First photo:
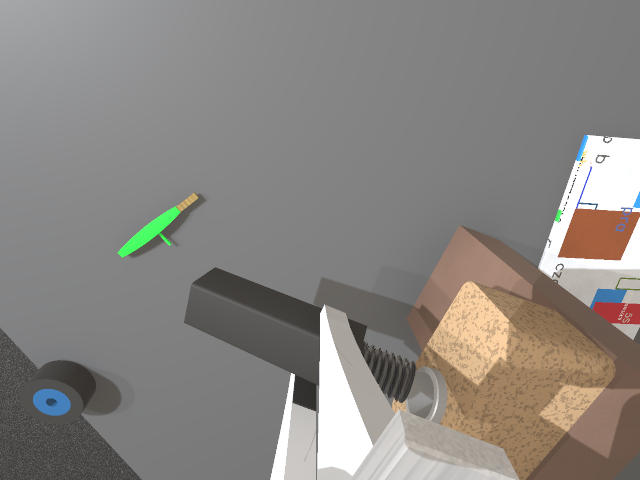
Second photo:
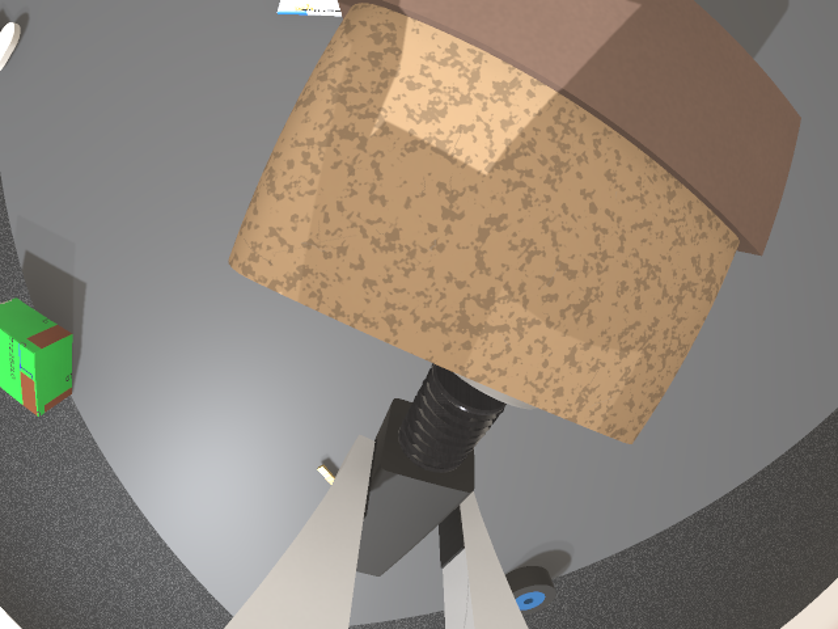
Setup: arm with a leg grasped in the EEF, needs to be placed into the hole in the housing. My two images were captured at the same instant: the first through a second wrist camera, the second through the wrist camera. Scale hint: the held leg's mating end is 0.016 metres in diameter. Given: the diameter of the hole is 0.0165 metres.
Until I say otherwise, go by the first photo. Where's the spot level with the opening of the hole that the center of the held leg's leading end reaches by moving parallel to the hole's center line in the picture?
(416, 384)
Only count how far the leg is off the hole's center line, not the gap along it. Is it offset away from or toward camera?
Away
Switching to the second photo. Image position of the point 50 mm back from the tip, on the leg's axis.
(390, 503)
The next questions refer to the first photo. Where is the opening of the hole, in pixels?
(420, 395)
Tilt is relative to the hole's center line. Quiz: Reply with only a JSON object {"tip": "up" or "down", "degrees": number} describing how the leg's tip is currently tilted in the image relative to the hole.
{"tip": "down", "degrees": 8}
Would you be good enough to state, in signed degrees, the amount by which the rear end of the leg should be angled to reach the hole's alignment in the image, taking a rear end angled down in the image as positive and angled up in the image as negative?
+8°
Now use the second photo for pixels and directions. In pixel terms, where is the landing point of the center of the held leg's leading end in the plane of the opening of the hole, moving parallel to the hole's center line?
(481, 364)
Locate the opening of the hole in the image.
(488, 375)
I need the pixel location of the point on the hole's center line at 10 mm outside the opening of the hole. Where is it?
(461, 422)
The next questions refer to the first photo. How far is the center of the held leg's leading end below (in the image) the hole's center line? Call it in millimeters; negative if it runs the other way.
-3
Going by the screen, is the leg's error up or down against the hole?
The error is up on the screen.
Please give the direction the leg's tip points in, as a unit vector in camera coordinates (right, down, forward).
[0.92, 0.35, -0.16]
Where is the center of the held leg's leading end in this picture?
(408, 382)
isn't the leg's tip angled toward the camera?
yes
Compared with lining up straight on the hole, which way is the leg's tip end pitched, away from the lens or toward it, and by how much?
Toward the lens, 19°
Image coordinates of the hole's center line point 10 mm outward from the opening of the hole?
(395, 388)
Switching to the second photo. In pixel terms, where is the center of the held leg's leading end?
(473, 379)
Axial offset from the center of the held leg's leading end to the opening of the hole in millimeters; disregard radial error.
3 mm
